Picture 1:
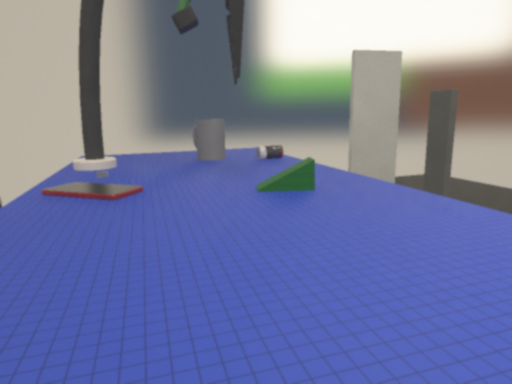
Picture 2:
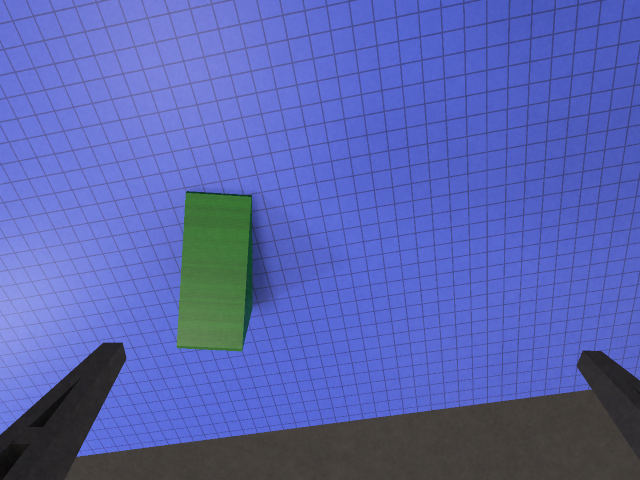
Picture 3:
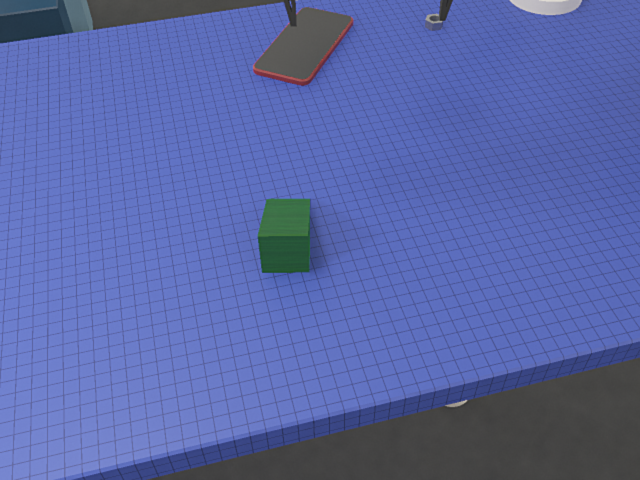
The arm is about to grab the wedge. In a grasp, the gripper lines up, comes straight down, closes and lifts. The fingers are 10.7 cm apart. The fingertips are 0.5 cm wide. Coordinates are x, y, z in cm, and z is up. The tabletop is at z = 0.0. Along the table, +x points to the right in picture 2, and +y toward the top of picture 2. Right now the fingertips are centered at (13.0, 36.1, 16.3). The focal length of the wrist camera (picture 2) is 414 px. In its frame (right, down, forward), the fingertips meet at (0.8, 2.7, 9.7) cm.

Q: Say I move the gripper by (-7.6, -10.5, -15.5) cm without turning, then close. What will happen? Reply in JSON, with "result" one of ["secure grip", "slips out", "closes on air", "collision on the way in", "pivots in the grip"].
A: {"result": "secure grip"}

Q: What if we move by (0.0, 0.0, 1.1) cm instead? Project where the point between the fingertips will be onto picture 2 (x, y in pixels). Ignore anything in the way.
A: (357, 389)

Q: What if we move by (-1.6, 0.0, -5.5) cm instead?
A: (298, 246)

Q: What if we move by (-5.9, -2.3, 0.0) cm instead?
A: (125, 422)

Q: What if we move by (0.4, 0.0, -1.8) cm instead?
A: (363, 307)

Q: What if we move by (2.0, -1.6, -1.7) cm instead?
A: (415, 355)

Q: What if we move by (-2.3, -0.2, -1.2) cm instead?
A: (264, 328)

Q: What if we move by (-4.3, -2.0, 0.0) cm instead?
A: (183, 413)
